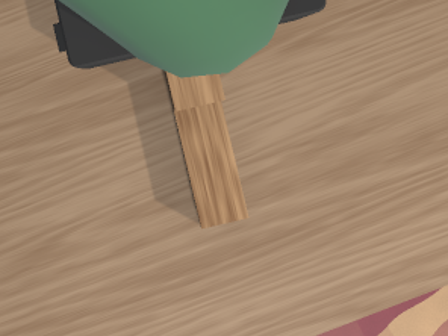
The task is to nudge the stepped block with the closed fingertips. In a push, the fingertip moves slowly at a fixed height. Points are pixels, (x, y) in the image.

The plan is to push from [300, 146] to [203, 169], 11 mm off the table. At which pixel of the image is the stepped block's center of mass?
[200, 116]

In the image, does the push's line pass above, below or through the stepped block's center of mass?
Below it

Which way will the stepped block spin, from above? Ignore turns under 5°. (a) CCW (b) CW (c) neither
b
